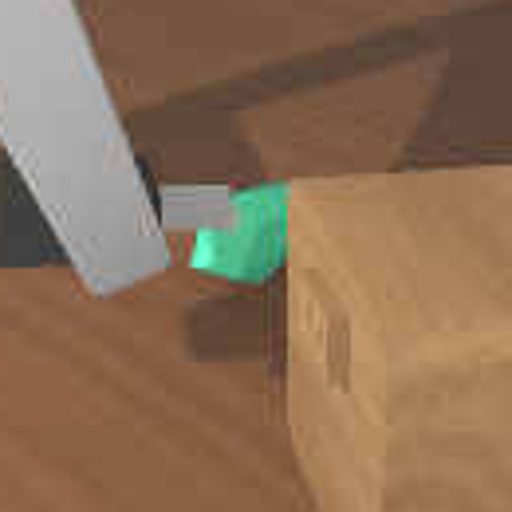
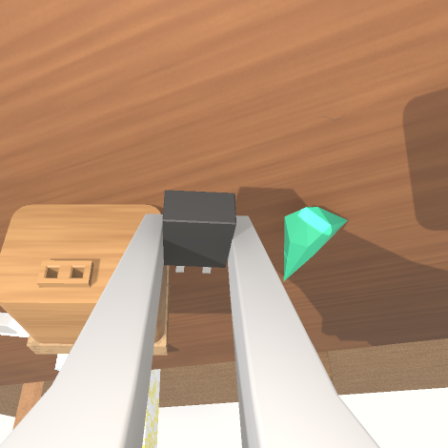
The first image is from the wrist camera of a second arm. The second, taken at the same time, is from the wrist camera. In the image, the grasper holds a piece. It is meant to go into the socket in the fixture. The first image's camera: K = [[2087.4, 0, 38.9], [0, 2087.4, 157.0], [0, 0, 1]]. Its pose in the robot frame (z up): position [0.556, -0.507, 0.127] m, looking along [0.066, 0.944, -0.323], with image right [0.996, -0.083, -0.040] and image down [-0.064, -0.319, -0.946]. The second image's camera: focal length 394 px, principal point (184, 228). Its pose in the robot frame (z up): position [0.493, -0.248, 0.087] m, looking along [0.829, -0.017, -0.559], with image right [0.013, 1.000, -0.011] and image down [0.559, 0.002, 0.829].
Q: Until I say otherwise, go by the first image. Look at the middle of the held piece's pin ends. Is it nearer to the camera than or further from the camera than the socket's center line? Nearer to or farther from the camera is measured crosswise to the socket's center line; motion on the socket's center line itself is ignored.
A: further
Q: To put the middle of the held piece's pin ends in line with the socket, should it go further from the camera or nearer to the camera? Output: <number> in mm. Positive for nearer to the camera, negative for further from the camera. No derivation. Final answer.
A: 37.1
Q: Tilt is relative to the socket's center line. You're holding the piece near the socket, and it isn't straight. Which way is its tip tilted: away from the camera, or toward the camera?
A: toward
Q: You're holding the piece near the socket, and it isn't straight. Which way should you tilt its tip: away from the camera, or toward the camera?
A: away
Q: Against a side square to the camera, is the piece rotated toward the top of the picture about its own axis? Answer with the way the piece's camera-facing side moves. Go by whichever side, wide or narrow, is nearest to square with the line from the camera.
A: no
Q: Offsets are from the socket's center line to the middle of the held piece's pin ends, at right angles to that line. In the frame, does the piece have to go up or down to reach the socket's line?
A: It has to go down in the frame.
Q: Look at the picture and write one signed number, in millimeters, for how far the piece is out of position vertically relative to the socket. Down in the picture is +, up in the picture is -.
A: -15.3 mm
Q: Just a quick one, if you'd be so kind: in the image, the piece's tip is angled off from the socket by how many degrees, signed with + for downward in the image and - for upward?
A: +3°
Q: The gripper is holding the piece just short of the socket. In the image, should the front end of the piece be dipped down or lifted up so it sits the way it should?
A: up
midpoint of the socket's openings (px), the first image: (312, 324)
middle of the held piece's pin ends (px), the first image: (233, 206)
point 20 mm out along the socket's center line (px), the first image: (141, 337)
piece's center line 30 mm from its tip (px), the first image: (9, 211)
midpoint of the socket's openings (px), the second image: (64, 271)
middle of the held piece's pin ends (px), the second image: (193, 269)
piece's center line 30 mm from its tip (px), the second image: (198, 213)
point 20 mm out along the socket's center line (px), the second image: (45, 237)
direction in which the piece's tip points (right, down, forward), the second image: [-0.03, 0.53, 0.85]
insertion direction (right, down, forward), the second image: [0.01, 0.56, 0.83]
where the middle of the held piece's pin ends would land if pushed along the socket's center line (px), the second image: (193, 272)
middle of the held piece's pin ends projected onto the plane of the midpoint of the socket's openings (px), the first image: (250, 205)
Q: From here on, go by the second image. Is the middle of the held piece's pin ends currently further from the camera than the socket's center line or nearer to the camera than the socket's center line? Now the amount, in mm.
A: nearer, 13.2 mm
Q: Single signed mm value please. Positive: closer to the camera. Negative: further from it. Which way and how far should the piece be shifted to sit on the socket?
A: -13.2
